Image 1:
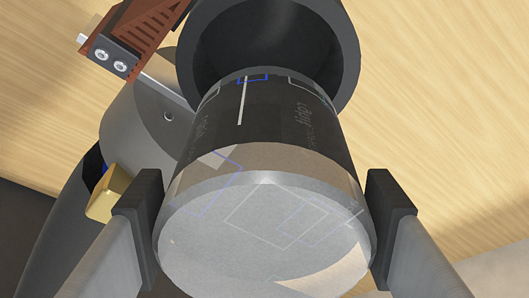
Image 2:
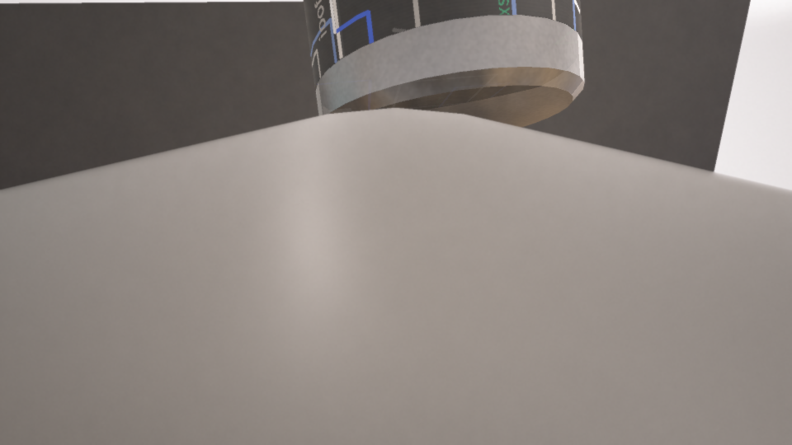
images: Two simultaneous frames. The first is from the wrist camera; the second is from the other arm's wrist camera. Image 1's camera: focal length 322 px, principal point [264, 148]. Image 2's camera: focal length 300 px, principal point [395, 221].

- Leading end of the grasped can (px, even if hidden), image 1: [266, 131]
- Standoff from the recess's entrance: 11 mm
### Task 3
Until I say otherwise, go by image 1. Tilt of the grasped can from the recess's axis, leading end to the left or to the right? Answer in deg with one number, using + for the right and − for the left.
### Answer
+1
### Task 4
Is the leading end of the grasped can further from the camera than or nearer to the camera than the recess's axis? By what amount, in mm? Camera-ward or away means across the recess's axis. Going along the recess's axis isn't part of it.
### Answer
20 mm further
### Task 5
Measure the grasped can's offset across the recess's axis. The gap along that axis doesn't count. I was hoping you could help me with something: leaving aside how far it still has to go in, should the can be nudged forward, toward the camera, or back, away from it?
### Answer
forward
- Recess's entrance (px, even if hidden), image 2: [393, 173]
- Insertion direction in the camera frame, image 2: [0.02, 0.99, 0.17]
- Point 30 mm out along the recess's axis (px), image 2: [391, 67]
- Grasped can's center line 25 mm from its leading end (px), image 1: [265, 169]
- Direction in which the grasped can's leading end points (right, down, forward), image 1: [0.01, -0.59, 0.81]
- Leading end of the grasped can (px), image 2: [443, 127]
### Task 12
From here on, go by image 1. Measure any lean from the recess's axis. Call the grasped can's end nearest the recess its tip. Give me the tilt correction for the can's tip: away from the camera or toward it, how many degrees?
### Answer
Toward the camera, 7°
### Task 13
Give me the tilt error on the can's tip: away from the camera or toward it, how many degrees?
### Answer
Away from the camera, 7°
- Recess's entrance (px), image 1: [268, 76]
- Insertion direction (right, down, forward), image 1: [0.00, -0.68, 0.73]
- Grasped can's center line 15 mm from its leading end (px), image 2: [437, 64]
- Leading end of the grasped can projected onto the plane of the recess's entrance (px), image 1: [266, 115]
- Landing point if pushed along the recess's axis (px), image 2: [443, 172]
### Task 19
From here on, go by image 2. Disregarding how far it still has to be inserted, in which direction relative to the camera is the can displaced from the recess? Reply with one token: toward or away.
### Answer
toward
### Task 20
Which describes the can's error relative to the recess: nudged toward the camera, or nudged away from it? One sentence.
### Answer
It's nudged toward the camera.
